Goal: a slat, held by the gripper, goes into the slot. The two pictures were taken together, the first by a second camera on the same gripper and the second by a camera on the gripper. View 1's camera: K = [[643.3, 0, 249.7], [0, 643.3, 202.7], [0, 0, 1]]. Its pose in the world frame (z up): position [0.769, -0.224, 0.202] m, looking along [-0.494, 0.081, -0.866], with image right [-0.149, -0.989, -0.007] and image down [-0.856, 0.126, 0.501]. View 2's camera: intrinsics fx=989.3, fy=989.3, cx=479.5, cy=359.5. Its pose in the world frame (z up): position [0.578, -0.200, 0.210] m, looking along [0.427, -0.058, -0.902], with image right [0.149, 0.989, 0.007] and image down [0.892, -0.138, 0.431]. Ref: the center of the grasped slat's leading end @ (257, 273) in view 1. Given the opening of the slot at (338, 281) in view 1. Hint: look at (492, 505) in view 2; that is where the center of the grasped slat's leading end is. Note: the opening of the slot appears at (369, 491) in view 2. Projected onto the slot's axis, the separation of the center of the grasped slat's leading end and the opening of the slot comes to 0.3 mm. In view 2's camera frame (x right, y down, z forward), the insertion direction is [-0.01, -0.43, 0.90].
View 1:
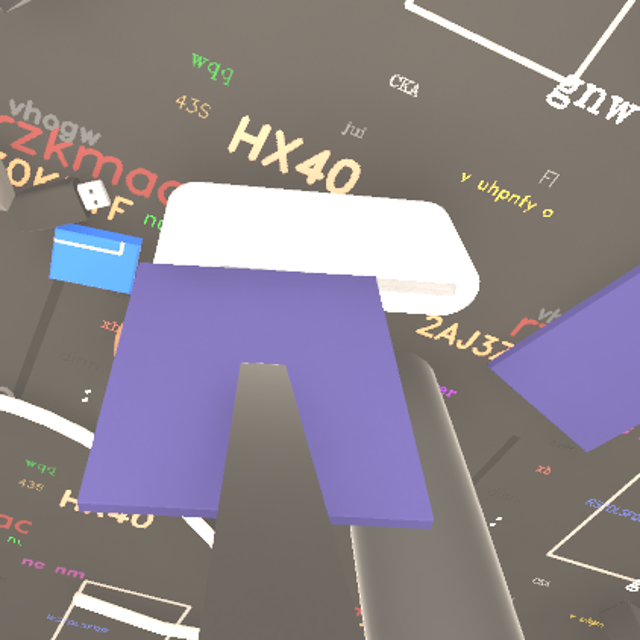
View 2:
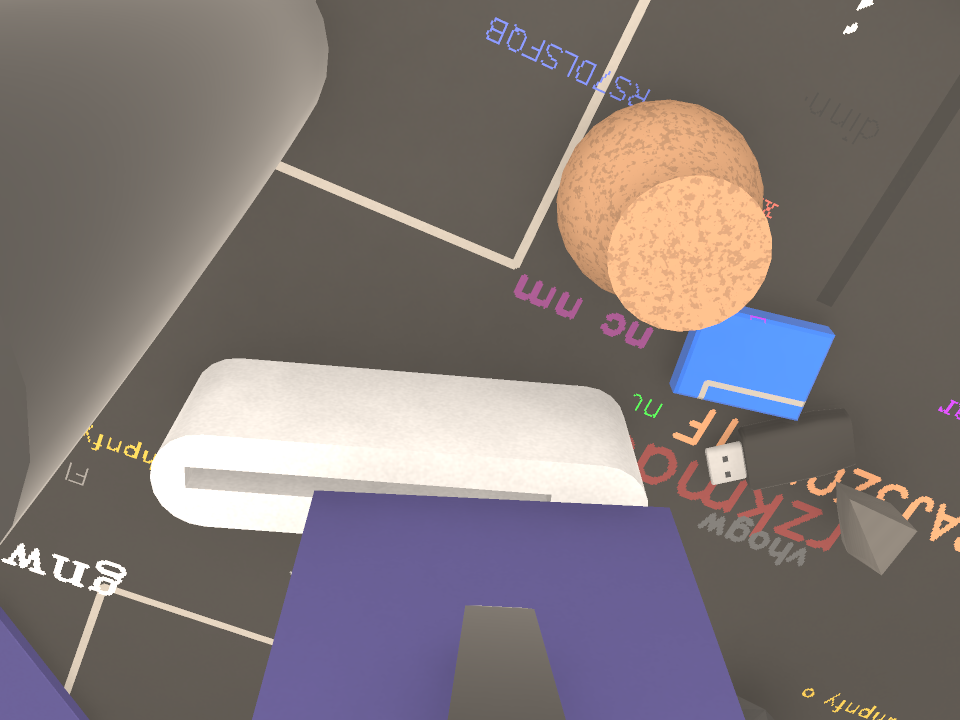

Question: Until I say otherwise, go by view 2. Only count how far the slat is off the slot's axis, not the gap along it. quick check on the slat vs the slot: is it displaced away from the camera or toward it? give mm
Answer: away from the camera, 1.1 mm

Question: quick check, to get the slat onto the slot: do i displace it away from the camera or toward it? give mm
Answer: toward the camera, 1.1 mm

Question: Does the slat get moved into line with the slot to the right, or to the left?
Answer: left

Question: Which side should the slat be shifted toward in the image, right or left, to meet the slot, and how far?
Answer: Left, 21.0 mm

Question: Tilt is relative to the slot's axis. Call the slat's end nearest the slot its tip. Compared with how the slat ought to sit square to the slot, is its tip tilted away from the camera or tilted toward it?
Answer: Away from the camera

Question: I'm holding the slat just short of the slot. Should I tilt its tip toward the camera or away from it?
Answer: Toward the camera.

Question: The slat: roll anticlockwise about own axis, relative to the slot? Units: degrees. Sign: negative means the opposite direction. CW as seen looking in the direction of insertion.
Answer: 1.7

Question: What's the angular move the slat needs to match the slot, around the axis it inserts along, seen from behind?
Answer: 1.7 degrees clockwise

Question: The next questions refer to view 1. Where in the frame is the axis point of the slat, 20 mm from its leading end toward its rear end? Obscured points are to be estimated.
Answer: (257, 327)

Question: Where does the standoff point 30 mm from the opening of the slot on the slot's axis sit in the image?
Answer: (353, 364)

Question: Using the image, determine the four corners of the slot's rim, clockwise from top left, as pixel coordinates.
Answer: (219, 264), (457, 284), (453, 296), (218, 278)

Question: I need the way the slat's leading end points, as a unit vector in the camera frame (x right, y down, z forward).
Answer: [0.01, -0.53, 0.84]

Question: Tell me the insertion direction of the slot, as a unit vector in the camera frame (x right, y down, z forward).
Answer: [0.01, -0.50, 0.87]

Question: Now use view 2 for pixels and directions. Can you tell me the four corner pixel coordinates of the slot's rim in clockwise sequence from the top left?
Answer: (184, 466), (551, 494), (548, 515), (185, 487)

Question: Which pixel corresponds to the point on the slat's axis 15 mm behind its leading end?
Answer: (495, 556)

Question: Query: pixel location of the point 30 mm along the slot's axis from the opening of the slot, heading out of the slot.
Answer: (349, 608)

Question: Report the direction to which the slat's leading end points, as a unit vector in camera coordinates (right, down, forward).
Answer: [-0.01, -0.39, 0.92]

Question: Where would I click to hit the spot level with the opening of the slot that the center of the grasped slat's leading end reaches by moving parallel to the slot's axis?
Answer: (492, 504)

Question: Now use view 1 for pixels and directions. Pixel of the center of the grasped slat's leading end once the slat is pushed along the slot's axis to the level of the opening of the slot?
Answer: (257, 272)

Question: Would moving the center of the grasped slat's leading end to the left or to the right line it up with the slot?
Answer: Right

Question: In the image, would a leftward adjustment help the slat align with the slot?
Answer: No
